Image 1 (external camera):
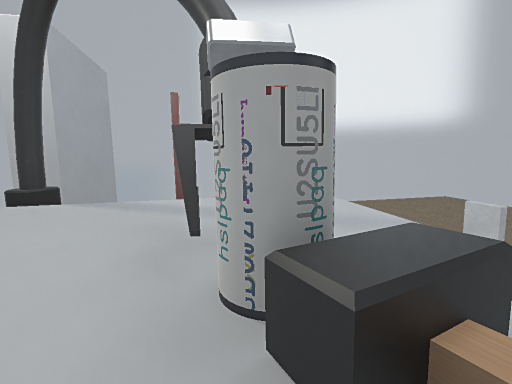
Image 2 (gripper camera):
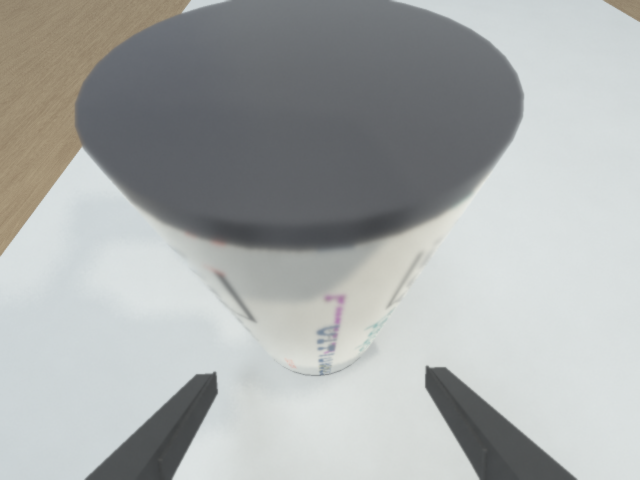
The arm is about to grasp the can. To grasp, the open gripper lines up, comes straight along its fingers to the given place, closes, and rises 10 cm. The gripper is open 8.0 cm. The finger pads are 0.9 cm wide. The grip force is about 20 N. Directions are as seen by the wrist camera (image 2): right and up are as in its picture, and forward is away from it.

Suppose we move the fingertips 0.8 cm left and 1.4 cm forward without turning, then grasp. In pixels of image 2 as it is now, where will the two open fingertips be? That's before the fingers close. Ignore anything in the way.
[211, 364] and [393, 358]

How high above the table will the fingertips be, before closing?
1.5 cm

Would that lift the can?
No

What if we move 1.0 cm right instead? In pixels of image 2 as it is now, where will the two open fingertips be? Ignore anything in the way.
[243, 382] and [450, 376]

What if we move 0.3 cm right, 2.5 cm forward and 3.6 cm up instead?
[244, 279] and [411, 274]

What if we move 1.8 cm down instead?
[217, 430] and [424, 423]

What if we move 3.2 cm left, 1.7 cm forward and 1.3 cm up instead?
[160, 331] and [338, 326]

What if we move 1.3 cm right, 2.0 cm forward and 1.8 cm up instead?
[263, 319] and [435, 314]

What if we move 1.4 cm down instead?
[216, 418] and [424, 412]

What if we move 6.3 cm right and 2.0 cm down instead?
[381, 433] and [587, 427]
